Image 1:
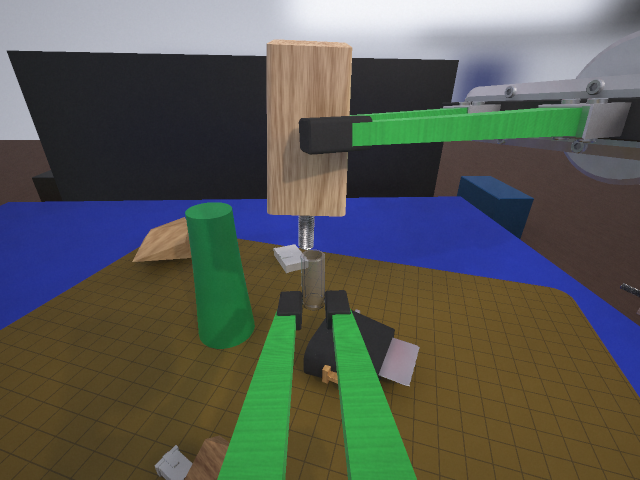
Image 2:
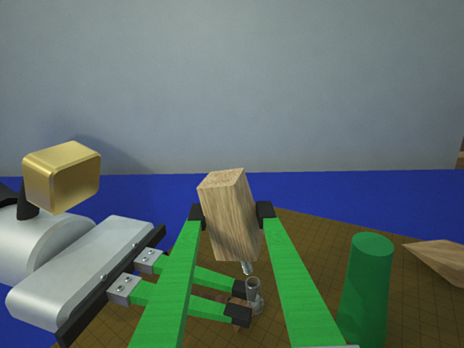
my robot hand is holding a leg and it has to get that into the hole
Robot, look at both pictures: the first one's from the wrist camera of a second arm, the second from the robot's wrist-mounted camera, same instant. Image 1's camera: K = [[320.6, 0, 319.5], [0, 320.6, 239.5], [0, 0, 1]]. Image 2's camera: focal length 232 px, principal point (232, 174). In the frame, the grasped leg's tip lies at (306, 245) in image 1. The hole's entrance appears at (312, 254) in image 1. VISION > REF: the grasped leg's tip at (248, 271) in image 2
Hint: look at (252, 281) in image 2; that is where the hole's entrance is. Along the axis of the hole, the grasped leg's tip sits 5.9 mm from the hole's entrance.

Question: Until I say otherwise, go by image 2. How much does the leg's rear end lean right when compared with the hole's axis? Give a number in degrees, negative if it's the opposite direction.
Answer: -8
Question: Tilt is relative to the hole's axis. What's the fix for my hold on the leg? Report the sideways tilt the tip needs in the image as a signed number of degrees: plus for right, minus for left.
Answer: -8°
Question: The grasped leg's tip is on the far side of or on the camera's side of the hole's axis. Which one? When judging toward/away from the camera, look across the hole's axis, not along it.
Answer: Far side
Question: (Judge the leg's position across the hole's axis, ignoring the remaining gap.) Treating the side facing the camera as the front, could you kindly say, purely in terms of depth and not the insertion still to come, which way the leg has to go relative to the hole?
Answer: Toward the front
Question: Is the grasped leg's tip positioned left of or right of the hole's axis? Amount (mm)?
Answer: Left, 2.2 mm
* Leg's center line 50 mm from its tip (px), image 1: (308, 109)
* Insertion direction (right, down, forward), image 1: [0.00, 0.89, 0.46]
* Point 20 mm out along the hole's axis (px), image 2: (250, 257)
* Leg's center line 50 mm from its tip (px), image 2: (228, 204)
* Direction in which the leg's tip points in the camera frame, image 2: [0.24, 0.90, 0.37]
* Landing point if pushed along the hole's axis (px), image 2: (249, 278)
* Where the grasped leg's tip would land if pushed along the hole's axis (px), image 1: (306, 258)
